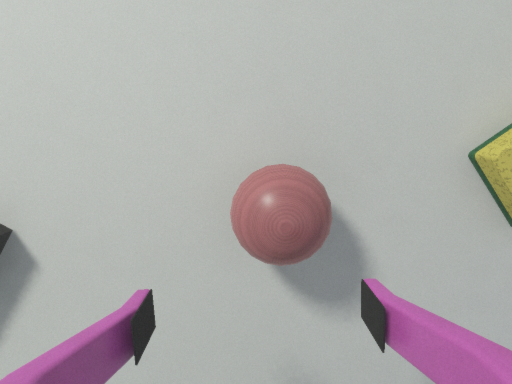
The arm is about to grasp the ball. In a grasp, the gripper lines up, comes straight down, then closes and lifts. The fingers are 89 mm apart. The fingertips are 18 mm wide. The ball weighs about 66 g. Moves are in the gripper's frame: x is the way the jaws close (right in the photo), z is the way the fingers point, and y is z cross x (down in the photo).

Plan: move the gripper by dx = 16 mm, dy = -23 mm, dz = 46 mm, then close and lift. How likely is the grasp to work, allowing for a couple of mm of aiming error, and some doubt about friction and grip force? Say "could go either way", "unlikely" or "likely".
could go either way
